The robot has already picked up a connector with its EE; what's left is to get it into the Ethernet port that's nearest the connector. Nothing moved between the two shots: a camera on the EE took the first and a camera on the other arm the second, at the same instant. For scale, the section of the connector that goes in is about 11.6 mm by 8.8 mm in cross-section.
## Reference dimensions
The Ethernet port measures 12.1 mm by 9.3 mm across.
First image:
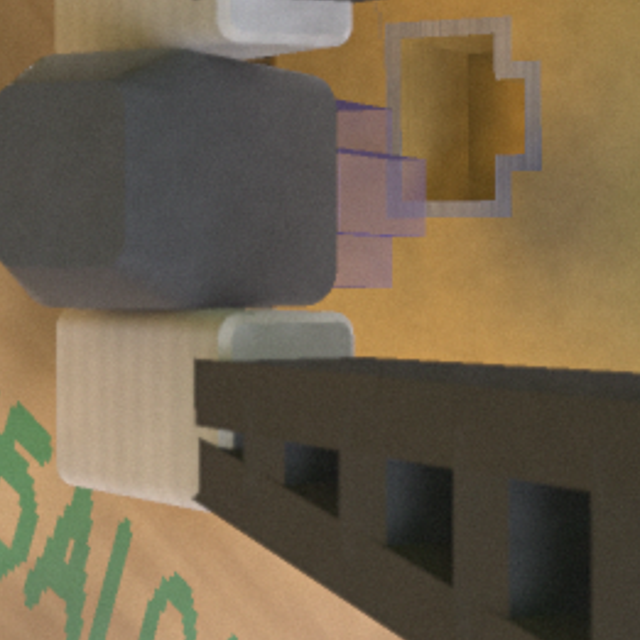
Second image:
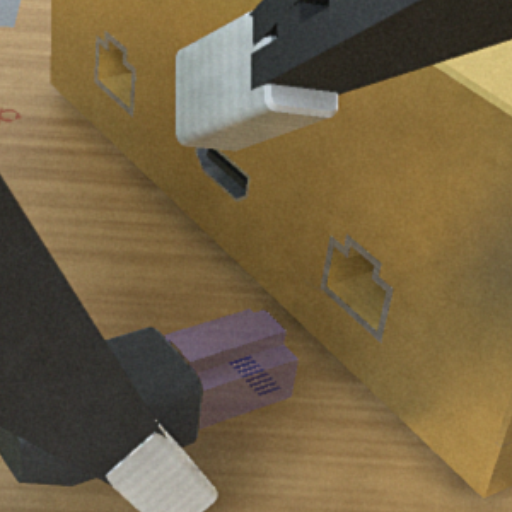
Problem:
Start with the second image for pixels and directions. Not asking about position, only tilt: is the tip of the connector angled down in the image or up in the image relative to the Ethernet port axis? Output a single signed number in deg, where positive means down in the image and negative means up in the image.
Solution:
1
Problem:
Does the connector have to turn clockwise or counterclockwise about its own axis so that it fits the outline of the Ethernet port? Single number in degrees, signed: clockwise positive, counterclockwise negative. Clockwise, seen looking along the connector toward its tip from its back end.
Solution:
0
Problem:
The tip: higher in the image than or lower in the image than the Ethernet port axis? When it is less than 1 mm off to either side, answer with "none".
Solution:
lower
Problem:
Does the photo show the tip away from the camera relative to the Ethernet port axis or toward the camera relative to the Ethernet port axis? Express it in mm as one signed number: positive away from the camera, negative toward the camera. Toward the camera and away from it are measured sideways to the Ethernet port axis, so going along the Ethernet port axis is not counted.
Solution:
-4
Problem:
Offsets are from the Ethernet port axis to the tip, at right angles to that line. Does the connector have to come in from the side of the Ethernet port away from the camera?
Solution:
No
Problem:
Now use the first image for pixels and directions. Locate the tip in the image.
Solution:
(346, 199)
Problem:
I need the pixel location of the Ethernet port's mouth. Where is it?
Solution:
(447, 118)
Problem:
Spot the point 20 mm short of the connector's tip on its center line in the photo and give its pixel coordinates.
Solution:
(215, 188)
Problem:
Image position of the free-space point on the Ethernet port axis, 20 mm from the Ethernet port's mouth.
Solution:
(343, 103)
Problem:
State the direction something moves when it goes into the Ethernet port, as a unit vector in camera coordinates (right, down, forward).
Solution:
[0.51, 0.01, 0.86]
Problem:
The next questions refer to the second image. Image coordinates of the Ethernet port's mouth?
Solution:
(355, 288)
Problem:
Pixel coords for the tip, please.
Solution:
(271, 352)
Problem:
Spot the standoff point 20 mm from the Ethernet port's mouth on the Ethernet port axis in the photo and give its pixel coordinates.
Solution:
(239, 326)
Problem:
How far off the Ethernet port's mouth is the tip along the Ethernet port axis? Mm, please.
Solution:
19 mm
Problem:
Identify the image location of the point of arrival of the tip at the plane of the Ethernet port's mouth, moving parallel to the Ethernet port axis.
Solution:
(382, 314)
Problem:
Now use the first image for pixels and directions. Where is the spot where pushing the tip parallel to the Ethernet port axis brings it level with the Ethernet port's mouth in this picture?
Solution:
(444, 204)
